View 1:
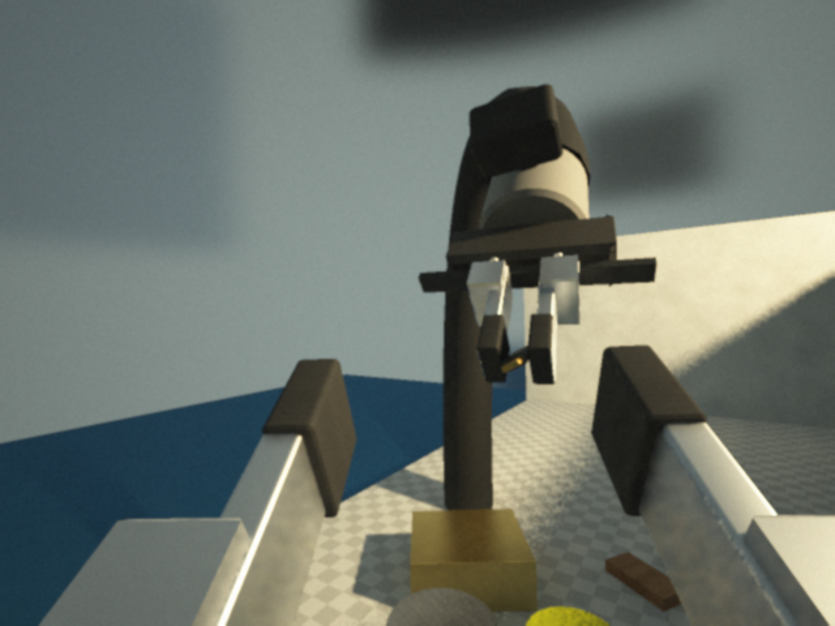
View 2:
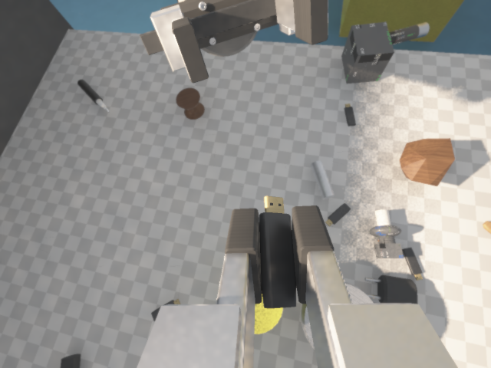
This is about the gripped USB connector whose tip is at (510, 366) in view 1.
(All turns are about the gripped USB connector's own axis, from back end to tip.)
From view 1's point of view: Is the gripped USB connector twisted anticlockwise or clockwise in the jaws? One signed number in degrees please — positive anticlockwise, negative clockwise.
27.3
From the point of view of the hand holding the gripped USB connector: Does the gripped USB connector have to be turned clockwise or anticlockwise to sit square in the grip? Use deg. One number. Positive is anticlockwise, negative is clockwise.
27.3
